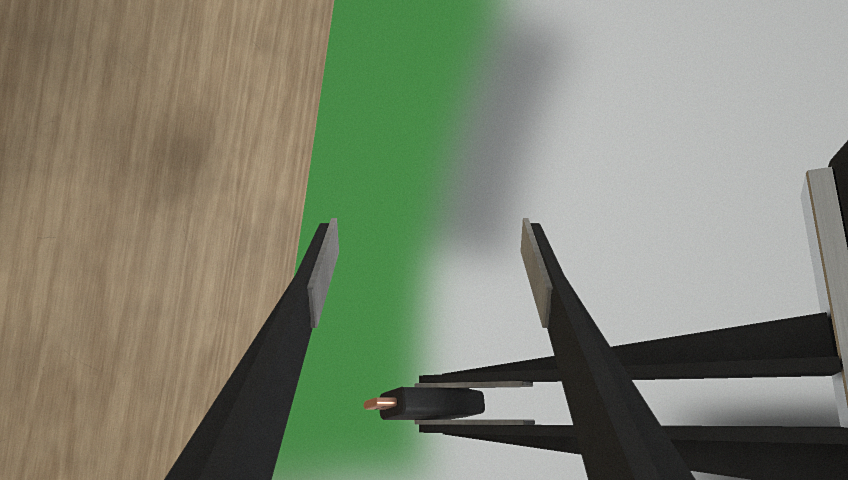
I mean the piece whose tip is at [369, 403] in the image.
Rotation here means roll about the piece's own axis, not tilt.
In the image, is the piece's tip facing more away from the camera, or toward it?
Toward
